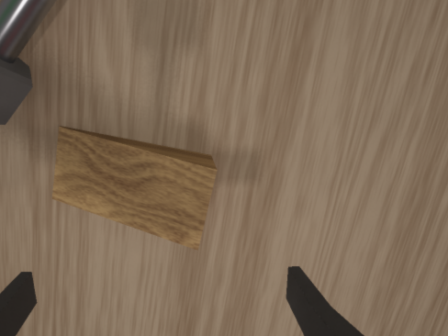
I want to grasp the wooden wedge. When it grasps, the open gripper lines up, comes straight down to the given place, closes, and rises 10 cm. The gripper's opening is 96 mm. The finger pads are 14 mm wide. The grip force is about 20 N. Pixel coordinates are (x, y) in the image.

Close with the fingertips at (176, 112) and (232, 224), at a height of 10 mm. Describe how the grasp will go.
It slips out as the fingers close.
